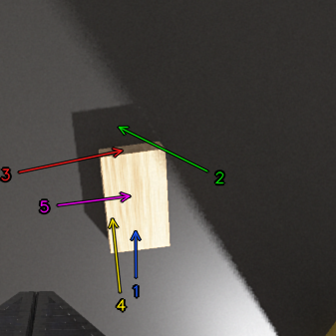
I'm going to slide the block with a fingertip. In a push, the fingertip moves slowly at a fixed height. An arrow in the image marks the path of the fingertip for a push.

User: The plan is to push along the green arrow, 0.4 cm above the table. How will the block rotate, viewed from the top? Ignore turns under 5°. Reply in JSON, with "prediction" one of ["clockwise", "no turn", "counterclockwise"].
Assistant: {"prediction": "counterclockwise"}
